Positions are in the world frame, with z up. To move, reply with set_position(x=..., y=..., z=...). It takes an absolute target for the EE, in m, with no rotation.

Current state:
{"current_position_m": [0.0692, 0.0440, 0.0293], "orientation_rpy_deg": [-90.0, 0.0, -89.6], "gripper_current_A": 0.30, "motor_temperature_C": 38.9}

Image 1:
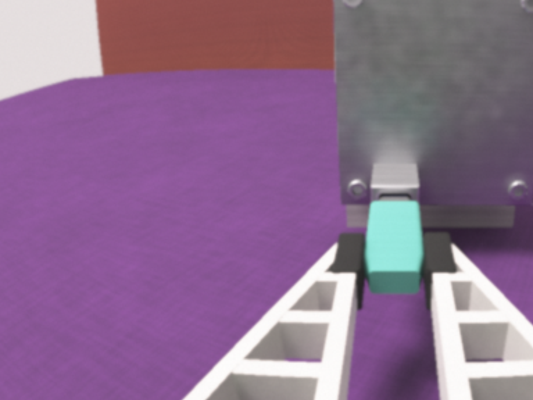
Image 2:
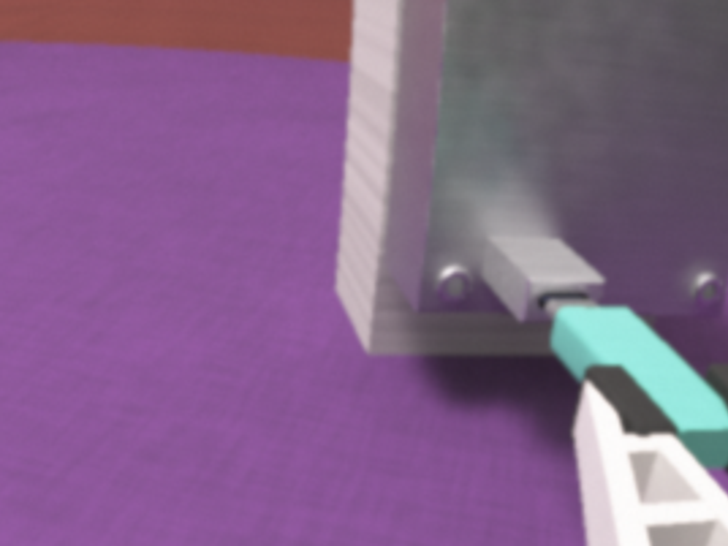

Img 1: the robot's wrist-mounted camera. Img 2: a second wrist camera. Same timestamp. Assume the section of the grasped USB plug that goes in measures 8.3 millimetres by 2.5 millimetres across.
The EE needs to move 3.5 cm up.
set_position(x=0.0692, y=0.0440, z=0.0643)
